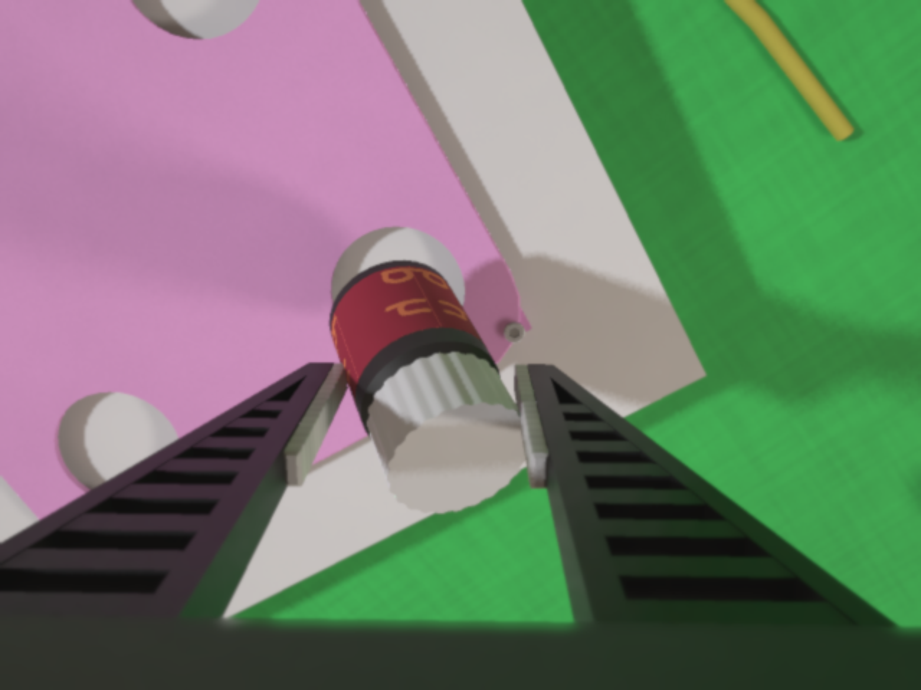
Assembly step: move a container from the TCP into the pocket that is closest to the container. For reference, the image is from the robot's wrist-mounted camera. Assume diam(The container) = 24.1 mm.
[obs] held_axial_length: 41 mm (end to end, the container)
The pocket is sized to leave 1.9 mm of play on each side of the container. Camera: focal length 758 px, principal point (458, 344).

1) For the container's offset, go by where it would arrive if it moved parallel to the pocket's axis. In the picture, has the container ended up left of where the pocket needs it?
Yes
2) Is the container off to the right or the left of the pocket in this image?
The left
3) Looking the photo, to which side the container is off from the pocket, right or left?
Left
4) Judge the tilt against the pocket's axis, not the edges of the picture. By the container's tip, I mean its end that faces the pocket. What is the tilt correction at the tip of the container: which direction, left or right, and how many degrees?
Right, 23°
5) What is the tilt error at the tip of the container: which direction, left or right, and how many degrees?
Left, 23°
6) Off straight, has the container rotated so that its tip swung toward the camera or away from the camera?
Toward the camera
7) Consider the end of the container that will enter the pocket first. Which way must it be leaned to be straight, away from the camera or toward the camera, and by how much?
Away from the camera, 14°
